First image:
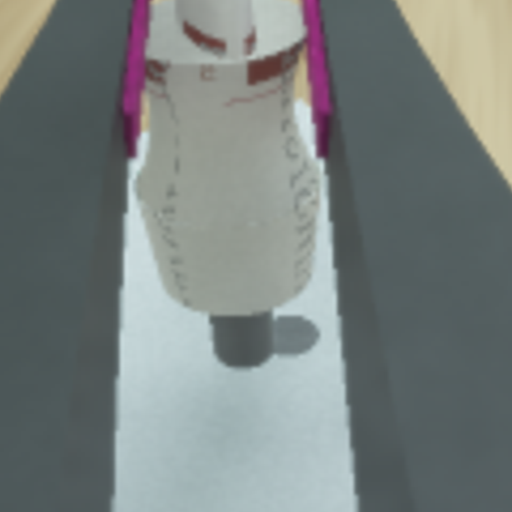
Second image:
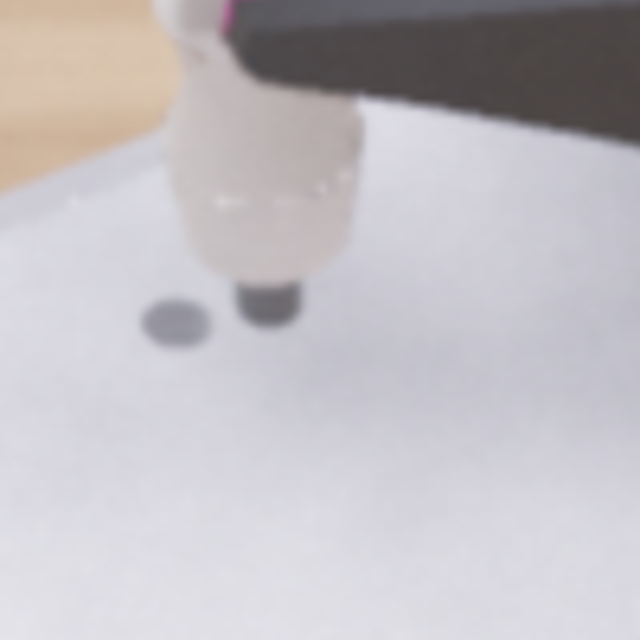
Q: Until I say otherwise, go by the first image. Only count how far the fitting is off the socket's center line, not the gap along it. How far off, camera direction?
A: 6.5 mm too close to the camera.
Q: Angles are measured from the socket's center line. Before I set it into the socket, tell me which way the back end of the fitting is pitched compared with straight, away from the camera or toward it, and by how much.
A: Away from the camera by 5°
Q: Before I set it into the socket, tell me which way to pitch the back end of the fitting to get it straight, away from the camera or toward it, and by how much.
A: Toward the camera by 5°
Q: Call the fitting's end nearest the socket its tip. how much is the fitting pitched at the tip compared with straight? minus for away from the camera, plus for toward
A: +5°
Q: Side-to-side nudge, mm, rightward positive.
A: 4.4 mm
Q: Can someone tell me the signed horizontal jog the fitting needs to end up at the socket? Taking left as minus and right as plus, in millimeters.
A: +4.4 mm
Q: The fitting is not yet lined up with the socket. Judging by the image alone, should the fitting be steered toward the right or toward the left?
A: Toward the right
